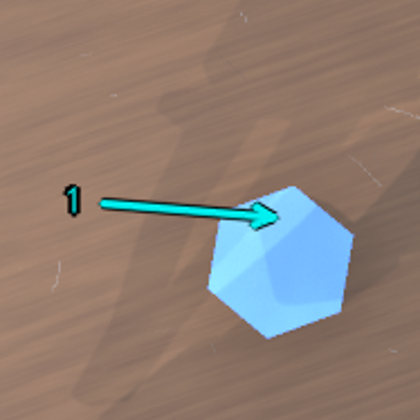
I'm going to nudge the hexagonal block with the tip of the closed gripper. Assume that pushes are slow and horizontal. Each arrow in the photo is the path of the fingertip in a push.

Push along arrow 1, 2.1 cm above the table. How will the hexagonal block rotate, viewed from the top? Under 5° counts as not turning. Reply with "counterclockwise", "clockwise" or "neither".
clockwise
